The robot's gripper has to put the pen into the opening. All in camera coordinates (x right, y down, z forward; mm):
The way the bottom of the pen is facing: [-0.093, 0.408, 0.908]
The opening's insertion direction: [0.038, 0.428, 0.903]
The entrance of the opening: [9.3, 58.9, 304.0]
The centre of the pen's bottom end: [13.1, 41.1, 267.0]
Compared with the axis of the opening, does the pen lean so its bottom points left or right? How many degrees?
8° left
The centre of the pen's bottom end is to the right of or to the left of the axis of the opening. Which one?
right
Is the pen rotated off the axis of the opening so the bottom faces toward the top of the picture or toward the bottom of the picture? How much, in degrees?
1° up
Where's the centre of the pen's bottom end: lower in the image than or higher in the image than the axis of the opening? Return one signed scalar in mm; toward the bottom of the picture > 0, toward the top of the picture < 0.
0
